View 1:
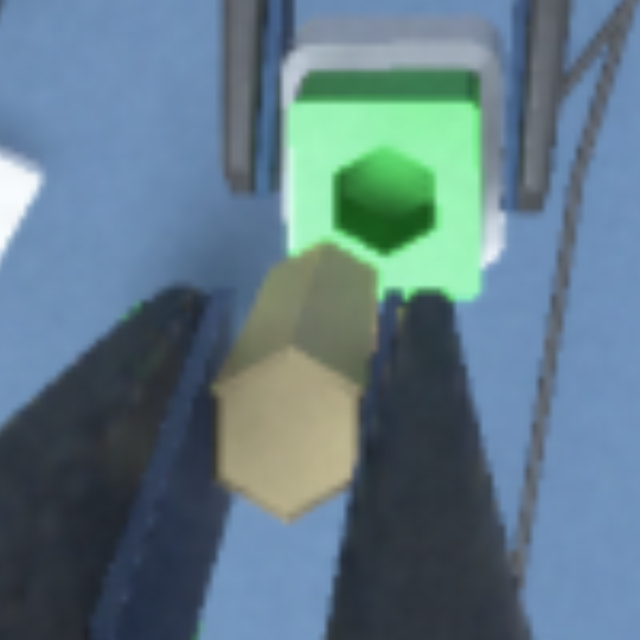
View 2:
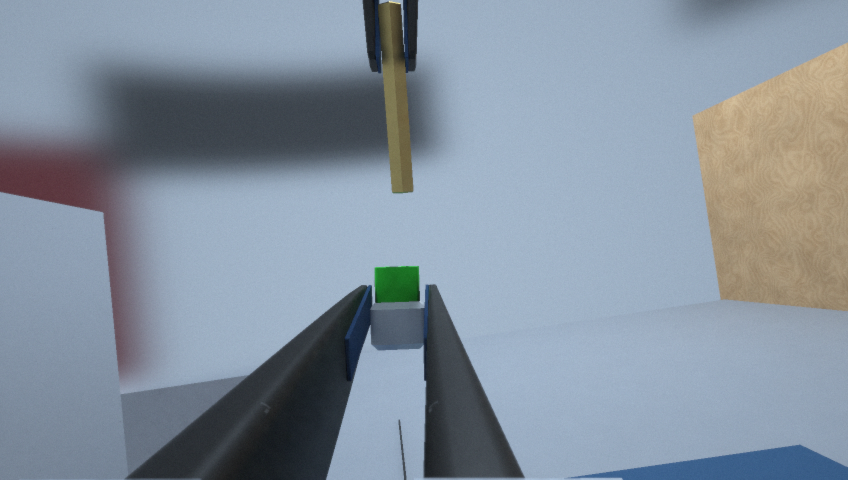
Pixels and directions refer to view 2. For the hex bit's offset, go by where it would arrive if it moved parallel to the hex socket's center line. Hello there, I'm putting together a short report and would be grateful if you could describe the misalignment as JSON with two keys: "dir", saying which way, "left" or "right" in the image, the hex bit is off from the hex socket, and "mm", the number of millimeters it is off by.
{"dir": "right", "mm": 3}

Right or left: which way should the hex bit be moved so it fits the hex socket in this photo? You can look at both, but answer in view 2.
left

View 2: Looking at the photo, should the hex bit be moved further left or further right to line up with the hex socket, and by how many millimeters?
Further left, 3 mm

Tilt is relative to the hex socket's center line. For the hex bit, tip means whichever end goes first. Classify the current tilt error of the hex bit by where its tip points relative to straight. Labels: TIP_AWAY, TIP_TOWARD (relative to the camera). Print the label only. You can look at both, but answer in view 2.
TIP_AWAY

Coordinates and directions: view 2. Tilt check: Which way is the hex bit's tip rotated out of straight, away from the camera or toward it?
The tip is rotated 11° away from the camera.

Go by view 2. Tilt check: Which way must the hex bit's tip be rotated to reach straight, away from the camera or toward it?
The tip must be rotated 11° toward the camera.

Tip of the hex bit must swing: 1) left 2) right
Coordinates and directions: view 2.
1

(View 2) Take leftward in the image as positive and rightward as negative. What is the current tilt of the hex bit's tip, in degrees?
-3°
